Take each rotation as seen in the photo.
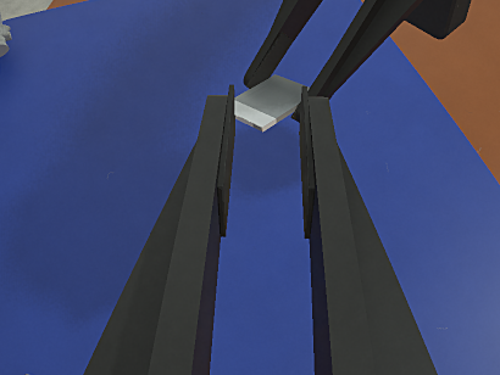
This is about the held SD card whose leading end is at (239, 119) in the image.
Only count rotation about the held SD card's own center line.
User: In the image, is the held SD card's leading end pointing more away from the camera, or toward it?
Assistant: Toward
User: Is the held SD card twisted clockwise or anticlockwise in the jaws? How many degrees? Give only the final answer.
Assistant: 14° anticlockwise
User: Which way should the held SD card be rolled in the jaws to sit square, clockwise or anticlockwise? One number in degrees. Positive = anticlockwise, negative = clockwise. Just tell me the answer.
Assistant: -14
